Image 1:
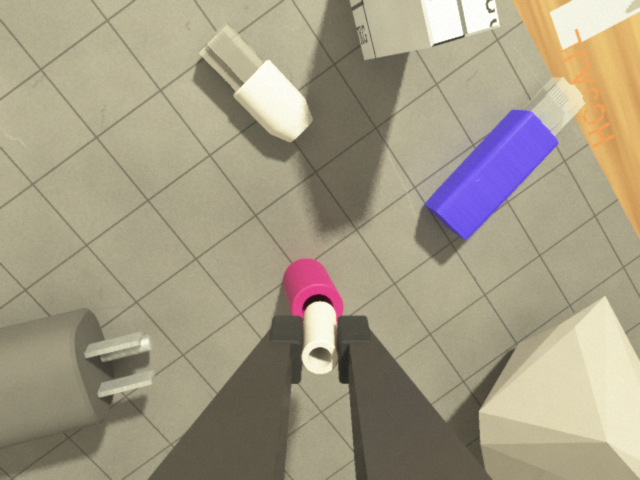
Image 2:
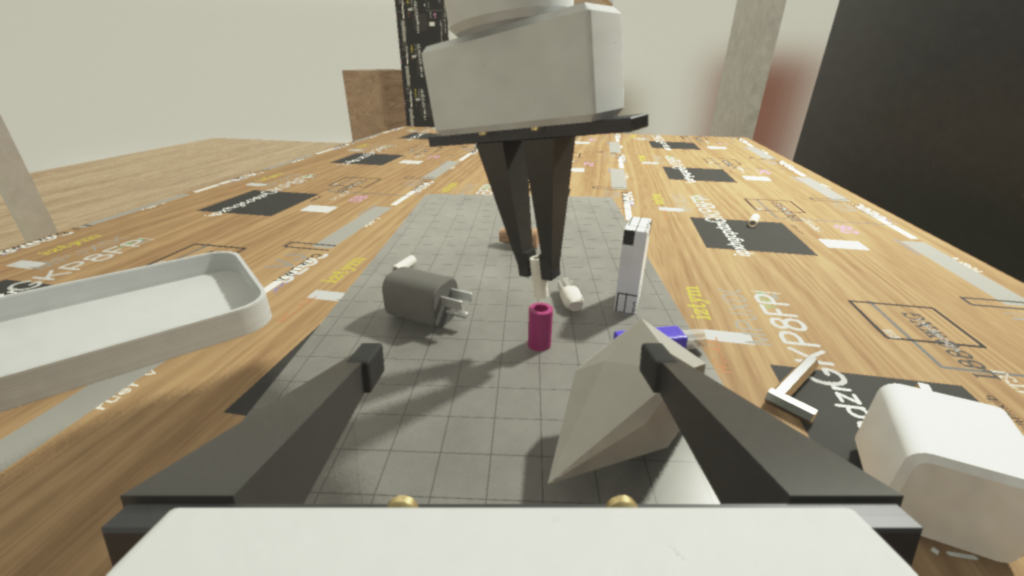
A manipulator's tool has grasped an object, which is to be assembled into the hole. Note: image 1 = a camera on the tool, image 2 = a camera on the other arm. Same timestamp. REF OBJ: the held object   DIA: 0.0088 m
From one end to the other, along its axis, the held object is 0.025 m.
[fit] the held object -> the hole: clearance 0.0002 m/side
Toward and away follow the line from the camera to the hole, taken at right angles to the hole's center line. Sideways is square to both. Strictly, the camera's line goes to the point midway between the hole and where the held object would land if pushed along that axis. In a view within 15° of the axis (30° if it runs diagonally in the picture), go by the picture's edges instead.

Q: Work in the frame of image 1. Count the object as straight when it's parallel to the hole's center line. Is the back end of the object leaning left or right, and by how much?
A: Left, 9°
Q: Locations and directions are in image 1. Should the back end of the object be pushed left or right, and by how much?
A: Right, 9°
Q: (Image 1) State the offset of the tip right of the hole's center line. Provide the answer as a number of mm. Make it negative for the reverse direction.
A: -0.3
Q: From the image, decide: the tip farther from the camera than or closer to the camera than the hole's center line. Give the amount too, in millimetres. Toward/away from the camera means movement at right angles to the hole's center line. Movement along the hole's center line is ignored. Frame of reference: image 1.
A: closer, 1.0 mm
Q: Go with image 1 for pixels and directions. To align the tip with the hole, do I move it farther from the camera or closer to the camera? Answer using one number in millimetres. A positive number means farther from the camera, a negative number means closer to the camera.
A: +1.0
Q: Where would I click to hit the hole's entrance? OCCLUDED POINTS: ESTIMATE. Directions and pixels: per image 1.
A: (317, 309)
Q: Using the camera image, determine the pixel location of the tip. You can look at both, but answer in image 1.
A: (320, 316)
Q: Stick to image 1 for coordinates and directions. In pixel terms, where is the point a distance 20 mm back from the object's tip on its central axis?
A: (320, 348)
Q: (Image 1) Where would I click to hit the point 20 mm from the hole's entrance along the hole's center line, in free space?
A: (329, 336)
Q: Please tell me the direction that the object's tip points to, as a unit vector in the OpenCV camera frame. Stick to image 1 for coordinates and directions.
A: [0.00, -0.27, 0.96]
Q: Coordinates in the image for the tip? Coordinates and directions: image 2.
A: (541, 295)
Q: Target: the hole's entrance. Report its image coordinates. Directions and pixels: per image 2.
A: (540, 308)
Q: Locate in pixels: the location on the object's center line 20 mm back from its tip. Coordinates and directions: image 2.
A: (537, 265)
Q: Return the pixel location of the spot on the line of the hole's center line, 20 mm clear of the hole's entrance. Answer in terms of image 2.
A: (542, 279)
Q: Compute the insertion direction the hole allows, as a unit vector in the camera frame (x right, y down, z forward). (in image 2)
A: [-0.01, 0.89, 0.46]
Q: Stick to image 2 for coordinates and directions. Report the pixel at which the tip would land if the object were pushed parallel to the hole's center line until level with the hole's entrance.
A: (540, 307)
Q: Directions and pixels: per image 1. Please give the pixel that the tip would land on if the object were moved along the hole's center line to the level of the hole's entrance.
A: (315, 306)
